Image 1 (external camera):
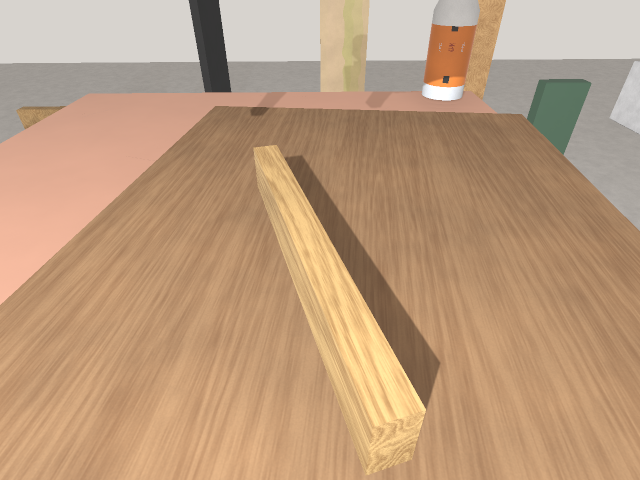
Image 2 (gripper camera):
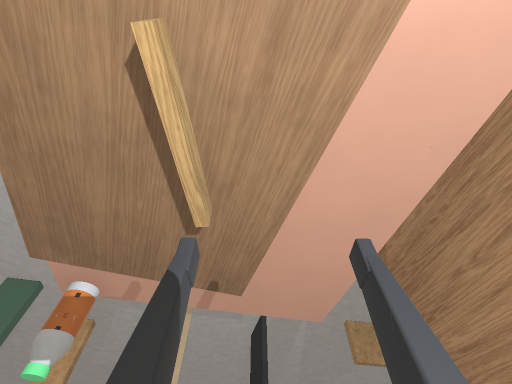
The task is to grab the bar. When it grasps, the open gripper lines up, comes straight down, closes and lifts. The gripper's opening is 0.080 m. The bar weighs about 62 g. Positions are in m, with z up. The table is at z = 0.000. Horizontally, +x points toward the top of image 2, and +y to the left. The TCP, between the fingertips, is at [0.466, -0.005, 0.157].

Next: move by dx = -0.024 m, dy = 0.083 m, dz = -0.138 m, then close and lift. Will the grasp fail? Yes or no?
No

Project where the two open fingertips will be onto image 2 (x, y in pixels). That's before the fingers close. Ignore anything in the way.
[145, 155] and [224, 155]
